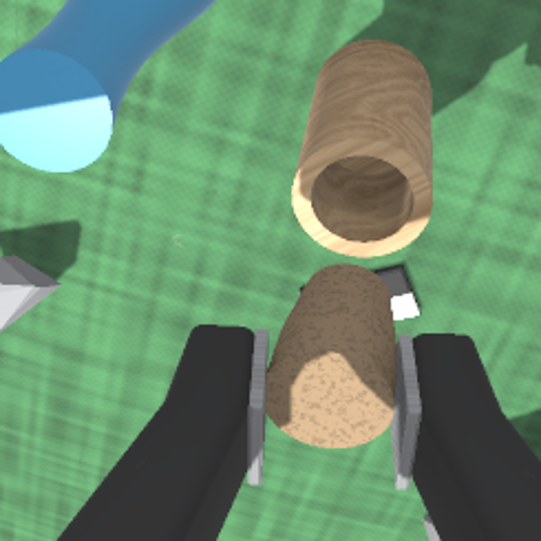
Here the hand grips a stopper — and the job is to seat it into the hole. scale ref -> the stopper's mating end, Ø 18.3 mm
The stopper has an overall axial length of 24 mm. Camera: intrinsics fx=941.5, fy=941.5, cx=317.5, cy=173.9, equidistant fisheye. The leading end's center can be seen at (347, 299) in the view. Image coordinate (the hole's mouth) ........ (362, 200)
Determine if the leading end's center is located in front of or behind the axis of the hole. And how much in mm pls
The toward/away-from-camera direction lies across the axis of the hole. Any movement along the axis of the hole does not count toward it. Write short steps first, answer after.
Leading end at (347, 299), hole at (362, 200)
Gap along the axis ≈ 23.4 mm
Pushed straight in, it lands at (356, 219)
Its miss has a component of 19.2 px away from the viewer
Scale that way ≈ 4.55 px/mm
Offset = 19.2 / 4.55 = 4.2 mm
Answer: behind, 4.2 mm

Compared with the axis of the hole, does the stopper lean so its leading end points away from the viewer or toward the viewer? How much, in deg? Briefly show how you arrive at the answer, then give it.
If it were straight, the stopper would be seen about 39° from end-on
It's seen about 38° from end-on
Its back end leans 39 - 38 = 1° toward the viewer, so its leading end points away from the viewer
Answer: away, 1°
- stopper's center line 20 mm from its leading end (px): (331, 381)
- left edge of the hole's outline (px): (310, 194)
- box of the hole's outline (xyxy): [310, 155, 413, 242]
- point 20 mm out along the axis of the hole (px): (354, 266)
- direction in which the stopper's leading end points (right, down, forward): [0.14, -0.50, 0.85]
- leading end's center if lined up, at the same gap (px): (353, 279)
